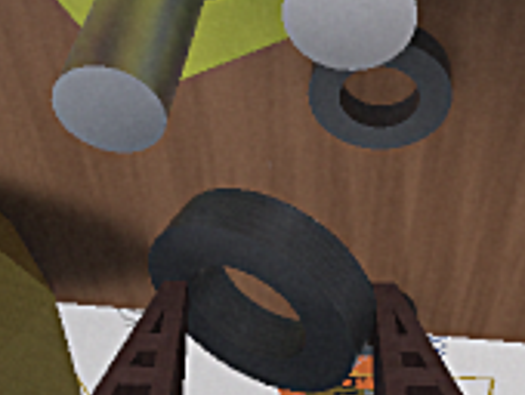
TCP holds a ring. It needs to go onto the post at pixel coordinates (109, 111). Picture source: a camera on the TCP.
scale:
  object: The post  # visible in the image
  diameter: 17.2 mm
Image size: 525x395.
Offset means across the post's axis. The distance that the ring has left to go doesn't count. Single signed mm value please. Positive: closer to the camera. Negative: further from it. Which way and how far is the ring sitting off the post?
-10.6

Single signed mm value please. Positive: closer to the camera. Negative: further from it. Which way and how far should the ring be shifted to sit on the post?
10.6

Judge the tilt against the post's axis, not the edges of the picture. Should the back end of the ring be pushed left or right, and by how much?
Right, 21°

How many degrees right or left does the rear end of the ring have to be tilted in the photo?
21° right.

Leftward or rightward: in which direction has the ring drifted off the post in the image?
Rightward
